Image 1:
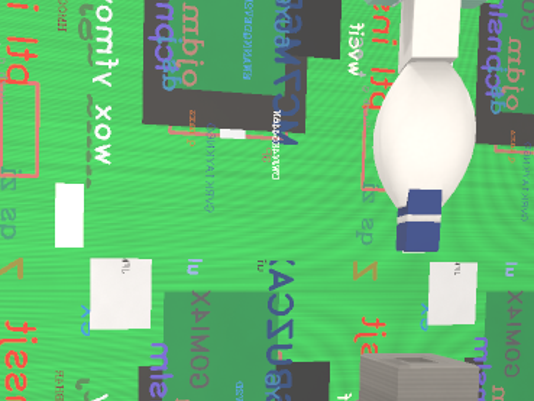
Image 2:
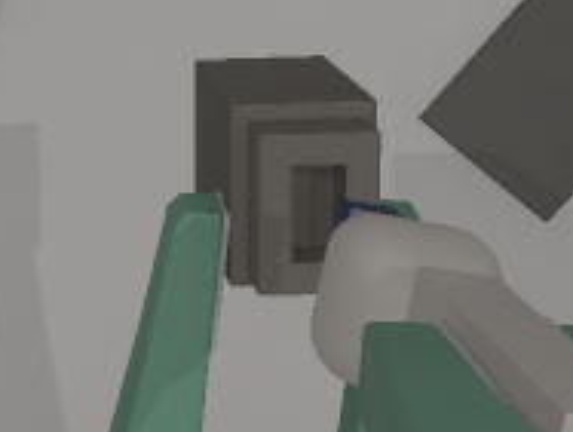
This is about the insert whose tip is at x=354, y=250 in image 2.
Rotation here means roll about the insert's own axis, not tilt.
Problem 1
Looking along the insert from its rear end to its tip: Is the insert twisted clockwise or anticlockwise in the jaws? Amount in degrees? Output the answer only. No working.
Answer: clockwise, 9 degrees
